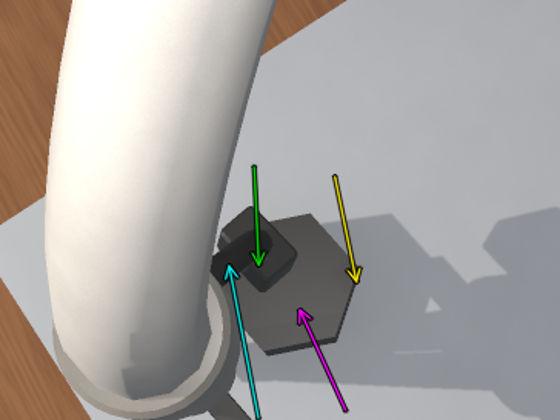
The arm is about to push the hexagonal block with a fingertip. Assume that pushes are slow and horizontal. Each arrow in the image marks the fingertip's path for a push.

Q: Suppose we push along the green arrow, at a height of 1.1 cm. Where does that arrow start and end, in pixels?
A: From [254, 166] to [258, 264]

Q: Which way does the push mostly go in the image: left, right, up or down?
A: down

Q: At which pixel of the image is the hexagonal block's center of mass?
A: [288, 286]

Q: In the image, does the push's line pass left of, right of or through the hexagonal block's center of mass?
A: Left of it

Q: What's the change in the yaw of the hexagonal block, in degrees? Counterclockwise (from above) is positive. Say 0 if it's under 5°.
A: 21
